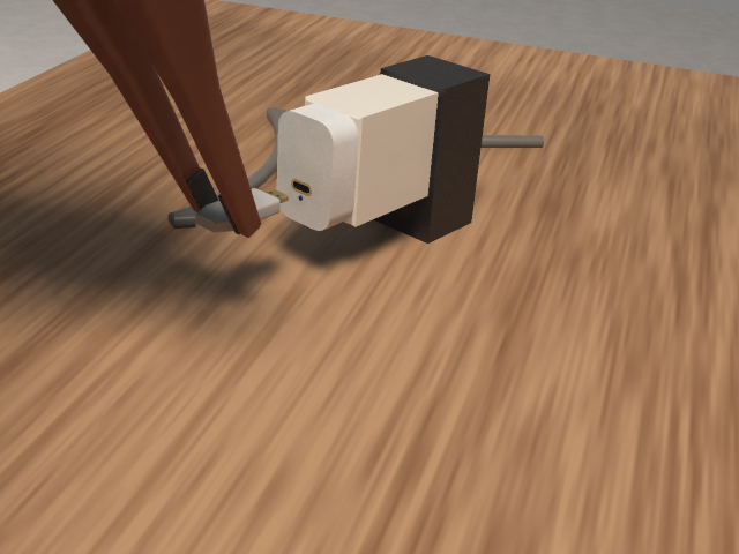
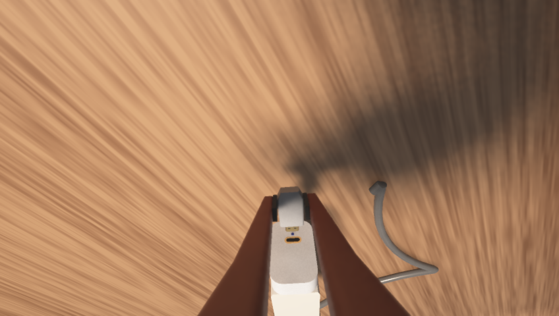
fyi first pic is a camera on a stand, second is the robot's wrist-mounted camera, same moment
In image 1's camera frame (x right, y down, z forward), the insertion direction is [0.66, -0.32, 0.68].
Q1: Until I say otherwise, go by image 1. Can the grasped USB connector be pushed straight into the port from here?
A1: Yes. It's lined up and straight, so slide it straight in.

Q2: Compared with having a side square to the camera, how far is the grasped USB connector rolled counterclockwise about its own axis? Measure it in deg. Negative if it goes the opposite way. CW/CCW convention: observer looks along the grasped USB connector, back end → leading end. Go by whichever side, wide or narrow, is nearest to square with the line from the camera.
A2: -32
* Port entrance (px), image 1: (301,187)
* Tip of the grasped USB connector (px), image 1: (281,195)
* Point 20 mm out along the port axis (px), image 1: (262,201)
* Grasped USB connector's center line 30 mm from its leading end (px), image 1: (219,218)
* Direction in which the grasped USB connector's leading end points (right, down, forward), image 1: [0.66, -0.32, 0.68]
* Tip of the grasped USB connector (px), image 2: (292,229)
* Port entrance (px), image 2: (293,239)
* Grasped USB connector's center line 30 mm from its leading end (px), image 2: (289,197)
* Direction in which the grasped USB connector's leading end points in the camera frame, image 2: [0.08, 0.76, 0.64]
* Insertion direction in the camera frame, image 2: [0.08, 0.76, 0.64]
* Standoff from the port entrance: 10.6 mm
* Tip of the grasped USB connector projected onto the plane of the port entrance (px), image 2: (293,239)
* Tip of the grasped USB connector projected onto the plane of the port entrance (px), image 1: (301,187)
